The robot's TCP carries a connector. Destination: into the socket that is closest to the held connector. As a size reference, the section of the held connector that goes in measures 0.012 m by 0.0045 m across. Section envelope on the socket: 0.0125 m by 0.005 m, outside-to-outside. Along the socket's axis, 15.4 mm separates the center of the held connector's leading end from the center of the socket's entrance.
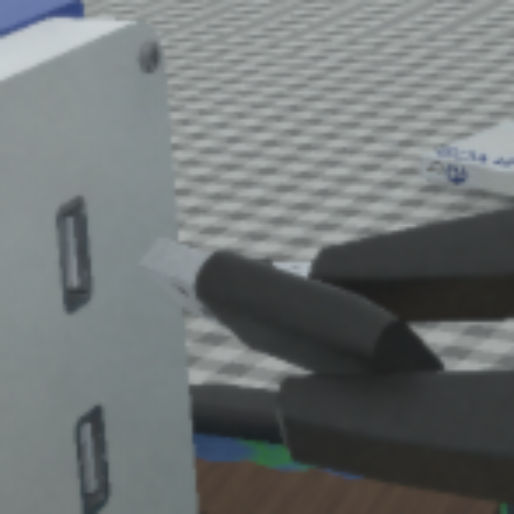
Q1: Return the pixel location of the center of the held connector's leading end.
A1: [175, 276]
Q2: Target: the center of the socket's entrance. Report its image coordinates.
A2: [74, 254]
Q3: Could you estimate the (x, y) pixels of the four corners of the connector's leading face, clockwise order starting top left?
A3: [157, 235], [212, 286], [193, 315], [137, 265]
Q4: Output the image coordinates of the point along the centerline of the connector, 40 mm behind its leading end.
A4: [400, 359]
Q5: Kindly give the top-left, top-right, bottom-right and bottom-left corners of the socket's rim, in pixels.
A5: [60, 214], [80, 203], [88, 293], [68, 306]
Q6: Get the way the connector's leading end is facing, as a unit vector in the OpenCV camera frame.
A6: [-0.62, -0.17, 0.76]
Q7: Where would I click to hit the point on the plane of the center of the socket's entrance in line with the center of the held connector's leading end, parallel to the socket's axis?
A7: [69, 264]
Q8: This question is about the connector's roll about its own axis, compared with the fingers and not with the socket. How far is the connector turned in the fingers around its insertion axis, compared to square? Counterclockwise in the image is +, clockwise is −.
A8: 20°
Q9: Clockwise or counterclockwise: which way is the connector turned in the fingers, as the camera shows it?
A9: counterclockwise
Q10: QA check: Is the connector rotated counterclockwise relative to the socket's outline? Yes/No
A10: Yes
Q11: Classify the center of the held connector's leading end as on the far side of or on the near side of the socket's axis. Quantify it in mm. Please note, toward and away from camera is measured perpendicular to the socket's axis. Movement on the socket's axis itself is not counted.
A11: near side, 1 mm
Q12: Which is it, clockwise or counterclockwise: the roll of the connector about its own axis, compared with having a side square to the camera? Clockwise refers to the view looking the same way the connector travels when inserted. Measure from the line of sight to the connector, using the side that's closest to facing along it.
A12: clockwise
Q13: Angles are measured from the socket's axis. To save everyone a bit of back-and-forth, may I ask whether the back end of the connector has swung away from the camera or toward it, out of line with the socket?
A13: Toward
